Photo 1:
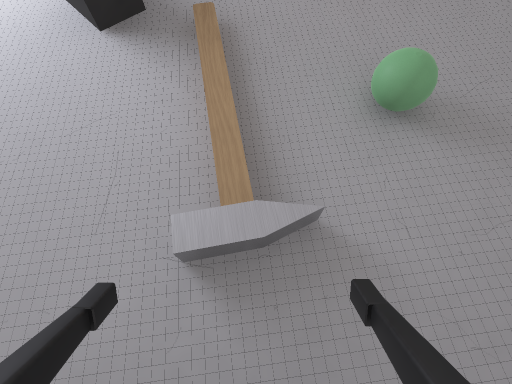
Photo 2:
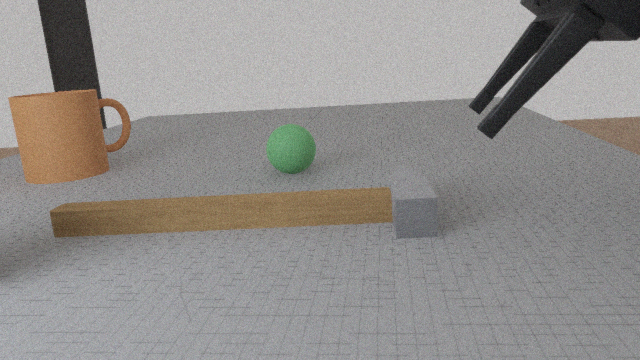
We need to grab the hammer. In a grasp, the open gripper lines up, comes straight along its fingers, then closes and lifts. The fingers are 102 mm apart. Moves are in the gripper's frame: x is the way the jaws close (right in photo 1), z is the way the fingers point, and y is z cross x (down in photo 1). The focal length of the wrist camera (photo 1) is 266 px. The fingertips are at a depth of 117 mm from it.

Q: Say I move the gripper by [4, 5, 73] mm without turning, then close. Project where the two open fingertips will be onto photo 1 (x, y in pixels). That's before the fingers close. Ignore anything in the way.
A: [175, 236] and [319, 234]

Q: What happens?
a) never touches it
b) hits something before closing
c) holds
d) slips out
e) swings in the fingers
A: d
